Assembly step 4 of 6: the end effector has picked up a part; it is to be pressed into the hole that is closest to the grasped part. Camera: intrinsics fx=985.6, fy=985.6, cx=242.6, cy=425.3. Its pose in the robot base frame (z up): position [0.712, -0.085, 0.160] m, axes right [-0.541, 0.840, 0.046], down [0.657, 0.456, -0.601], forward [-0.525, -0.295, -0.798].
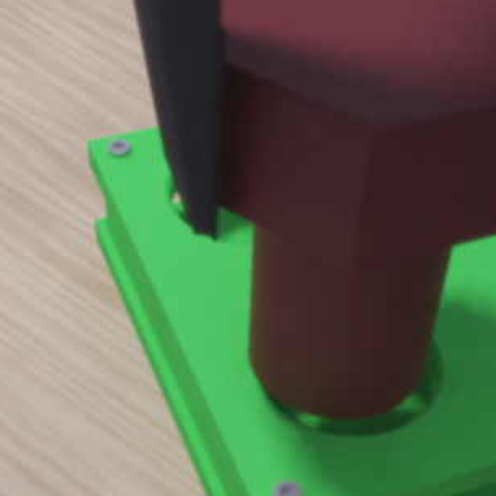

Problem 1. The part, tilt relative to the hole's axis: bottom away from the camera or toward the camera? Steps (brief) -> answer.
If it were straight, the part would be seen about 41° from end-on
It's seen about 45° from end-on
Its top leans 45 - 41 = 4° away from the camera, so its bottom points toward the camera
Answer: toward
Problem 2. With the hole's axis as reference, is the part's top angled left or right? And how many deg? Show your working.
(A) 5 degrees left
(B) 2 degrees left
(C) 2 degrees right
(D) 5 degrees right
Bottom at (334, 360)
50 mm back along its center line: (370, 99)
If it were straight, that would be at (380, 115)
The difference has a component of 12.4 px left
At about 7.48 px/mm, that's 12.4 / 7.48 = 1.7 mm
Its top leans asin(1.7 / 50) = 2° that way, so its bottom points right
Answer: B
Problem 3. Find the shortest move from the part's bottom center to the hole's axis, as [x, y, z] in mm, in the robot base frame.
[-4.0, 0.9, 0.0]
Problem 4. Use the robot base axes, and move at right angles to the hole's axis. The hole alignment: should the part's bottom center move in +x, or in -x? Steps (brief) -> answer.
Move right ≈ 2.3 mm, along [-0.36, 0.93, 0.00]
Move away from the camera ≈ 3.4 mm, along [-0.93, -0.36, 0.00]
x: 2.3 × -0.36 + 3.4 × -0.93 = -4.0 mm
Answer: -x
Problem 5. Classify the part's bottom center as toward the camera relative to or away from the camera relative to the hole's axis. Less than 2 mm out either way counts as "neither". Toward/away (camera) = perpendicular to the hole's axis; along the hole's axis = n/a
toward
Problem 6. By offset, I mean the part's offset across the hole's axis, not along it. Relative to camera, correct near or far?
Far
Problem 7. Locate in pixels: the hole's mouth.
(348, 360)
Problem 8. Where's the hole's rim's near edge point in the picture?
(335, 430)
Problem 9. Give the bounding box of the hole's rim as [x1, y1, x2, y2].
[258, 295, 437, 432]
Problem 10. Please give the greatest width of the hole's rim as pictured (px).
180 px
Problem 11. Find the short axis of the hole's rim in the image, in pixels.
135 px
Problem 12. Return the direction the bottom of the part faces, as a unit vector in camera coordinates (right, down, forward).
[-0.03, 0.66, 0.75]
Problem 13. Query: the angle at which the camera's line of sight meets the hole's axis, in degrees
42 degrees
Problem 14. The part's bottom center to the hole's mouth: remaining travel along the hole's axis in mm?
3.0 mm
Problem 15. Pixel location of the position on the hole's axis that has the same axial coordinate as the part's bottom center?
(350, 348)
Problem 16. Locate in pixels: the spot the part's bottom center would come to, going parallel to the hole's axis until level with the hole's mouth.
(332, 372)
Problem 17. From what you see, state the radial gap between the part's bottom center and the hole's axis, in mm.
4.1 mm
